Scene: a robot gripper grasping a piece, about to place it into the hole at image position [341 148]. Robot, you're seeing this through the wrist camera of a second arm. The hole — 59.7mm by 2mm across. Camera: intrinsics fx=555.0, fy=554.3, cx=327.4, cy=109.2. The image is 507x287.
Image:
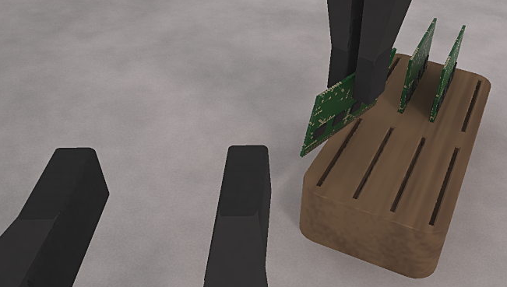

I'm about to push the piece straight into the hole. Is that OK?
No. Swing the piece's top 8 deg left and 7 deg away from the camera, pivoting on its bottom. Roll it 17 deg counterclockwise, as seen from its top. Shift the piece 2.0 mm right and 9.1 mm toward the camera. Then slide it straight in.
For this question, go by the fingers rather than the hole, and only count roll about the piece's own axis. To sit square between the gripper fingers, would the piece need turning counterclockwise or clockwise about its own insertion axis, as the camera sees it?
Counterclockwise
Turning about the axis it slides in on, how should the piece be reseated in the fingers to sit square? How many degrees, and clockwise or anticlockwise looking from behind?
7 degrees anticlockwise
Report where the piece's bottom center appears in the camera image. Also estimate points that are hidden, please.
(339, 128)
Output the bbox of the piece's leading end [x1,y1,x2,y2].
[300, 104, 374, 156]
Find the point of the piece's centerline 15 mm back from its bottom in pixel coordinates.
(347, 107)
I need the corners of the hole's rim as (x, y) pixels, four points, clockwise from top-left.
(358, 117), (362, 118), (320, 184), (316, 183)
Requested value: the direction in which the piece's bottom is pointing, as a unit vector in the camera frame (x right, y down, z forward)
[-0.22, 0.71, 0.67]
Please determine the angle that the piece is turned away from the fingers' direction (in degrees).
11
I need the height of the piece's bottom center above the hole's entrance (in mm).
5.0
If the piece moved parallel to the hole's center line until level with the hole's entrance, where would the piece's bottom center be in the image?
(338, 136)
